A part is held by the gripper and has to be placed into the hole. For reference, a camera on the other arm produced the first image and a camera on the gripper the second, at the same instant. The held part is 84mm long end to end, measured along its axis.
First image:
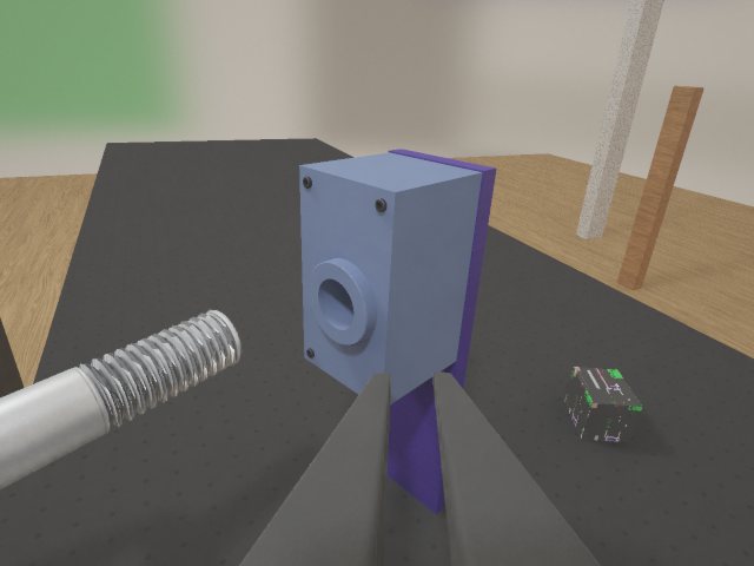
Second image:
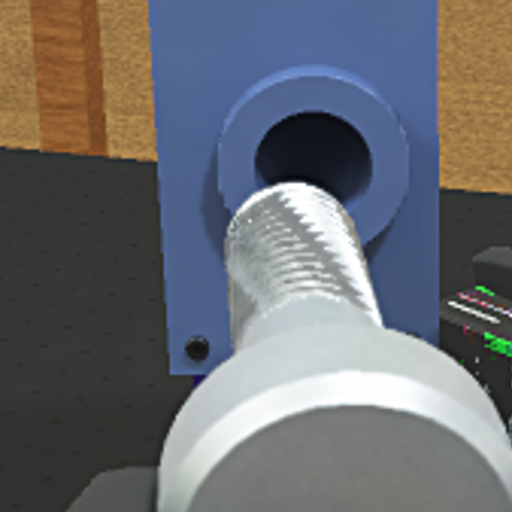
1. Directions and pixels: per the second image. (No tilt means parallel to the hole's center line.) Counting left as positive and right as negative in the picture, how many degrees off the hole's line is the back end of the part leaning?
-4.8°
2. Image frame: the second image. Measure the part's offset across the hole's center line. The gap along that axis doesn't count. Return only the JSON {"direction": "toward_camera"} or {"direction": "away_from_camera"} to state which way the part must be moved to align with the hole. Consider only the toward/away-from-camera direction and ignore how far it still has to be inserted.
{"direction": "away_from_camera"}
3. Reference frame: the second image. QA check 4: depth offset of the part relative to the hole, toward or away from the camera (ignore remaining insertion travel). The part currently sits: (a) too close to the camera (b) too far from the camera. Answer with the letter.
a
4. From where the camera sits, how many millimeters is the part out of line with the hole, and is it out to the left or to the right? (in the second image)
3.3 mm, to the left
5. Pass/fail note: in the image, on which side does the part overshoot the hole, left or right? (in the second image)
Left
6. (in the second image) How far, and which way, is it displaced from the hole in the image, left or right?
3.3 mm left
